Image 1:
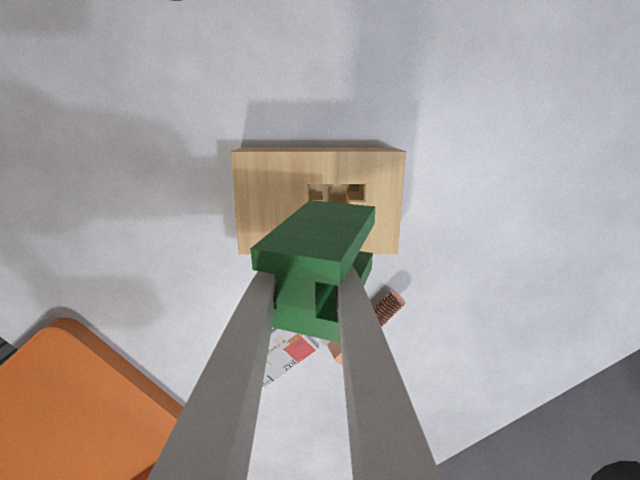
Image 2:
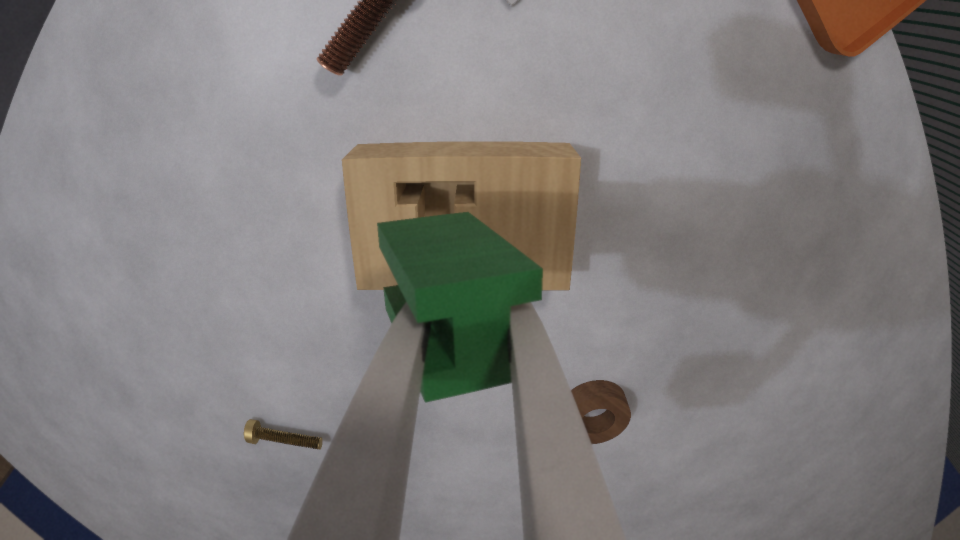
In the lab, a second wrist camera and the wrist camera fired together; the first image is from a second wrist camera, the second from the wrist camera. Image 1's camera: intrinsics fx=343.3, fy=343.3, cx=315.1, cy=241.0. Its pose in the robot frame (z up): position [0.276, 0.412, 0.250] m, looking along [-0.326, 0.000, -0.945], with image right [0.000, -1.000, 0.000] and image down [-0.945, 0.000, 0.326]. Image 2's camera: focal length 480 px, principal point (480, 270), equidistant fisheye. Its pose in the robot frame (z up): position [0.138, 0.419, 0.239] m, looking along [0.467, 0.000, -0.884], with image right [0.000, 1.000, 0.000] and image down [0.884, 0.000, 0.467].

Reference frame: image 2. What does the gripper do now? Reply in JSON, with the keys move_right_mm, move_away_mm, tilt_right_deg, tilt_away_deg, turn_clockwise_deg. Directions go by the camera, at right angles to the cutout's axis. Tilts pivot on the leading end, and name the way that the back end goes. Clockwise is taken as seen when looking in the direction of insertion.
{"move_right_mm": 0.3, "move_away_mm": 1.1, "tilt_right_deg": -18, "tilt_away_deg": 11, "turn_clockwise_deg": 0}
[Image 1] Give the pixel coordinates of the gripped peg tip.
(341, 234)
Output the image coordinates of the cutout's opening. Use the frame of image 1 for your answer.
(336, 211)
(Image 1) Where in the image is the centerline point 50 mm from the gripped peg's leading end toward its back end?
(306, 280)
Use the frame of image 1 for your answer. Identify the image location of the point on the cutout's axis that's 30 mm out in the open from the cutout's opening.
(339, 224)
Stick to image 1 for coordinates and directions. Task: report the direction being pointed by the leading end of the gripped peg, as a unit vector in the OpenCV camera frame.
[0.34, -0.39, 0.85]
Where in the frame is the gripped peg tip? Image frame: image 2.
(426, 260)
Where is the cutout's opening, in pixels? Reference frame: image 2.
(436, 219)
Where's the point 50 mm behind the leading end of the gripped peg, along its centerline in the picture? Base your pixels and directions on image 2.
(468, 318)
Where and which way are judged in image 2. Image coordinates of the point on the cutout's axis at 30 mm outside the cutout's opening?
(430, 247)
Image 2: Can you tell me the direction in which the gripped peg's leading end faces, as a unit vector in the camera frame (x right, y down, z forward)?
[-0.34, -0.35, 0.87]
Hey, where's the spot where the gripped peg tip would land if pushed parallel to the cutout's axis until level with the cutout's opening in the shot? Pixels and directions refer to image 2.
(435, 217)
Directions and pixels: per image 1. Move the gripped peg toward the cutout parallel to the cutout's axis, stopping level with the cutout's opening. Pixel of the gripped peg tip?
(336, 213)
